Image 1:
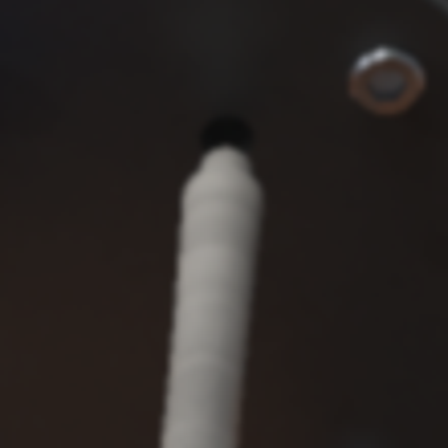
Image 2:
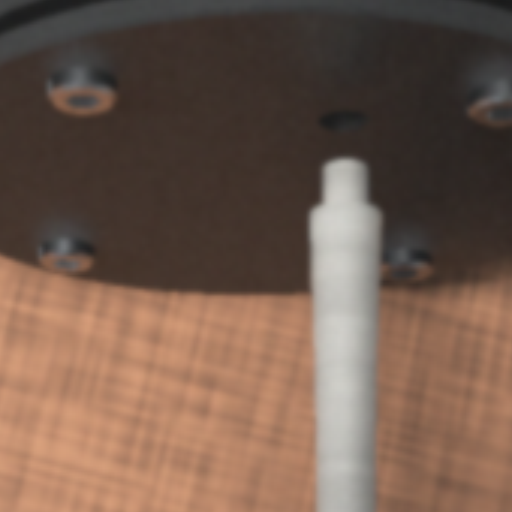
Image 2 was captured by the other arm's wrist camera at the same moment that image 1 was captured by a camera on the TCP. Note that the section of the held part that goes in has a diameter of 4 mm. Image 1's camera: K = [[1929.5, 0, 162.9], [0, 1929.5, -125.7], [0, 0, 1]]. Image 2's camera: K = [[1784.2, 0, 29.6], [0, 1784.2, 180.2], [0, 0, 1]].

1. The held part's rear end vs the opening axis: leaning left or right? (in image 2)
Left

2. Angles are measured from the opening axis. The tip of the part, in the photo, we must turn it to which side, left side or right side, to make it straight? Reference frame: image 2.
left

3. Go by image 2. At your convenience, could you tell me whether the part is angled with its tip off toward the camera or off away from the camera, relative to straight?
Away

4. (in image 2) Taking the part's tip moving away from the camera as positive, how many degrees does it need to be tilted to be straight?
-2°
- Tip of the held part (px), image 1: [226, 169]
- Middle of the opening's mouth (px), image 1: [227, 139]
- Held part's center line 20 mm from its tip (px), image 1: [212, 315]
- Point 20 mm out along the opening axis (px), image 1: [225, 282]
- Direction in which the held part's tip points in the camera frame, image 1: [0.08, -0.39, 0.92]
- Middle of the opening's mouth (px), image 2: [343, 120]
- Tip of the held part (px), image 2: [345, 168]
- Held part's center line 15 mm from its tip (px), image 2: [346, 325]
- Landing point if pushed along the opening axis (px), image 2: [343, 120]
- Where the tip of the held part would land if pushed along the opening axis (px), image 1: [227, 138]

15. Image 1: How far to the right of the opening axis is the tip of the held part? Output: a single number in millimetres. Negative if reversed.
0

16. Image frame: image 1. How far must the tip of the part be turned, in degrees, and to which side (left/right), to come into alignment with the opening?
3 degrees, left

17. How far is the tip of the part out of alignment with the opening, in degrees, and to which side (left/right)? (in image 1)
3 degrees, right

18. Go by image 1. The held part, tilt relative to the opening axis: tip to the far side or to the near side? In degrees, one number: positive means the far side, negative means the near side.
1
